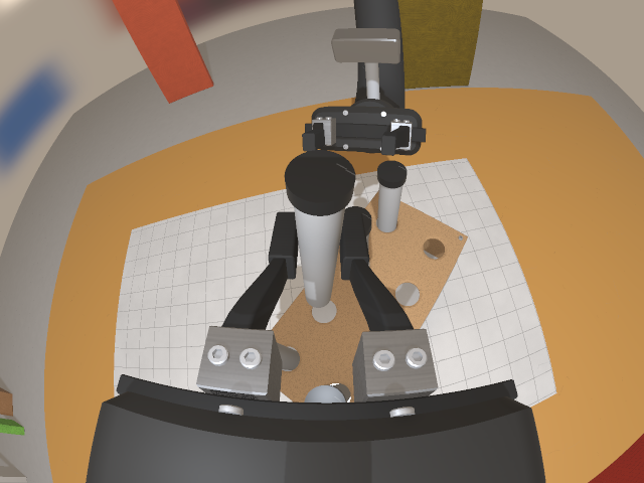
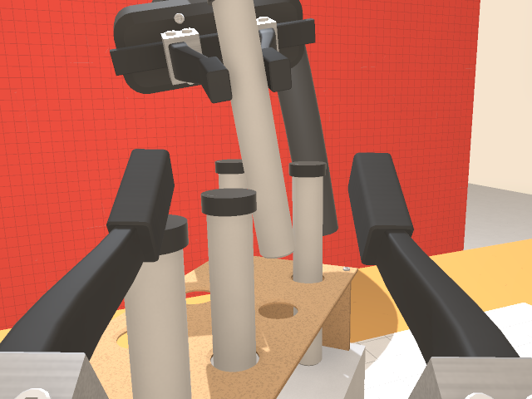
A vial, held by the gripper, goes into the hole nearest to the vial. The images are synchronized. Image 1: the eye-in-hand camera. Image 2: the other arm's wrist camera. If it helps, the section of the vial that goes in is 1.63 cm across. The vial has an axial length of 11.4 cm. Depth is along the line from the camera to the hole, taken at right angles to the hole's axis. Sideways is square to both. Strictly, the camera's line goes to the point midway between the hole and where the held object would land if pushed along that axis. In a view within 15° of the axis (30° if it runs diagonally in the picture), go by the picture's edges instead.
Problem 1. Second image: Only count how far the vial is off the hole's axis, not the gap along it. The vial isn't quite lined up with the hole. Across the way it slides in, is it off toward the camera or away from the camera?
toward
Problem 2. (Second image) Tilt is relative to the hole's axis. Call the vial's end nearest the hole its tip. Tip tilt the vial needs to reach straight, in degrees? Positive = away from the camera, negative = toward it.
-2°
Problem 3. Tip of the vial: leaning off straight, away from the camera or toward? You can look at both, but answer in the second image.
Away
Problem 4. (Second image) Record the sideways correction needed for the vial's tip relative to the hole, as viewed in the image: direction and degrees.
Left, 9°
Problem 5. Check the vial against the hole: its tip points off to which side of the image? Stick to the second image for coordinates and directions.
Right
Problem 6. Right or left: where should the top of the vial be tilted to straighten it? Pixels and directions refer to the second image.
right
